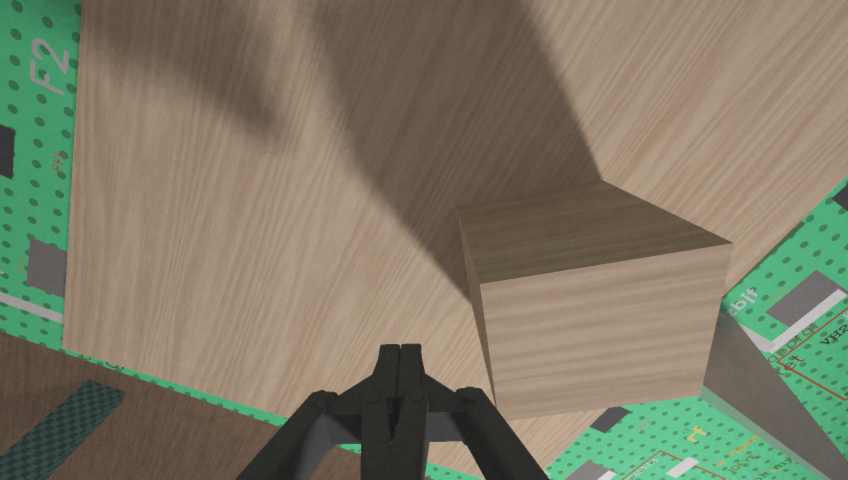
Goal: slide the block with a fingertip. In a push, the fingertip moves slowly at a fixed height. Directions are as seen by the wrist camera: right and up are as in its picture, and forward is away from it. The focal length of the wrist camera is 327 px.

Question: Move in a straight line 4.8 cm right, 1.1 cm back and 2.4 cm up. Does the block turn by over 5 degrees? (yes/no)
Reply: yes
